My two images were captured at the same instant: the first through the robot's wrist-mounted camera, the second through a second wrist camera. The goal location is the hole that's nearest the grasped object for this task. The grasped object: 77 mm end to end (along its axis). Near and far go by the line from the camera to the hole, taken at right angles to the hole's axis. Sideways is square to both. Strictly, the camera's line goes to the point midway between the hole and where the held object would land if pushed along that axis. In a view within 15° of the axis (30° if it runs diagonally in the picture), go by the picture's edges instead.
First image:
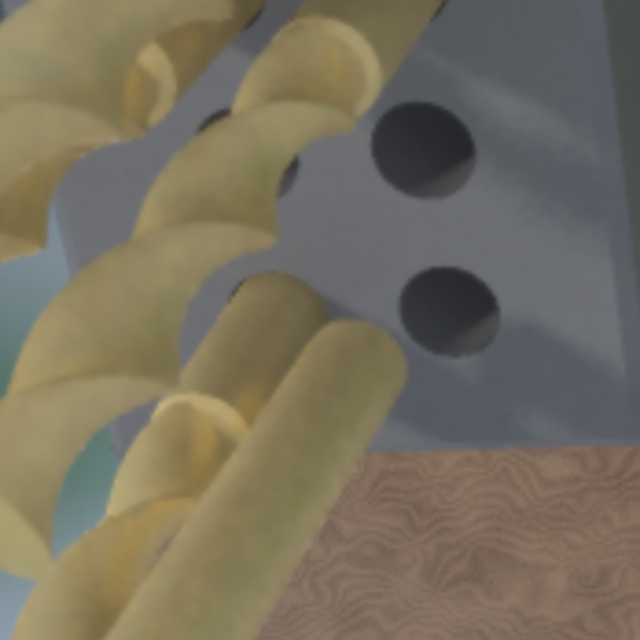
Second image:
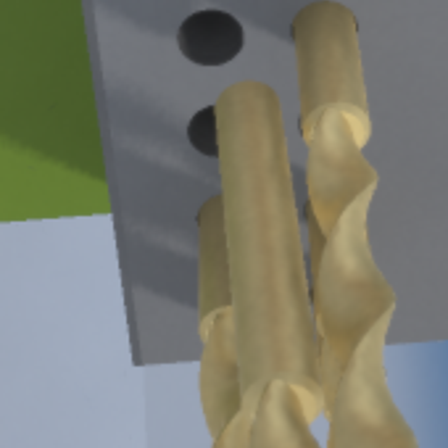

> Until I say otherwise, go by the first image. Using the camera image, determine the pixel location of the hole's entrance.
[449, 312]

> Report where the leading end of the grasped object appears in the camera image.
[360, 359]

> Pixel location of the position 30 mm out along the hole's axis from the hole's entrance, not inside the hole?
[314, 588]

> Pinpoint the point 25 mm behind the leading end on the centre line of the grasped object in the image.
[200, 609]

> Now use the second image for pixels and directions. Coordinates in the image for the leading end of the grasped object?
[247, 104]

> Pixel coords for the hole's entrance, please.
[210, 38]

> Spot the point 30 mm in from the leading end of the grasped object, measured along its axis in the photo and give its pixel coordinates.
[277, 360]

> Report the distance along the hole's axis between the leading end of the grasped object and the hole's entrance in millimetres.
9 mm

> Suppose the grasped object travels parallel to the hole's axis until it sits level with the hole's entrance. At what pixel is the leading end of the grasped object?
[245, 47]

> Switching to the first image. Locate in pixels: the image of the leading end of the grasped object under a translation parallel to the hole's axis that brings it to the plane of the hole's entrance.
[396, 293]

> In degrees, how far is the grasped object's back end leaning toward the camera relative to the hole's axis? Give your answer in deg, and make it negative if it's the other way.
-1

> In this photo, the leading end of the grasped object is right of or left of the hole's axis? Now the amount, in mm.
left, 3 mm

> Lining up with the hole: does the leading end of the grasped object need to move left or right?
right

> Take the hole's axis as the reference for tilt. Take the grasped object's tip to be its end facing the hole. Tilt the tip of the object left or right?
Left

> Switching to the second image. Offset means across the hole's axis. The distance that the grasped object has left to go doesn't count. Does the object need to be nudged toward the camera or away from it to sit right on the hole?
Toward it

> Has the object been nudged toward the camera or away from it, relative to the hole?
Away from it
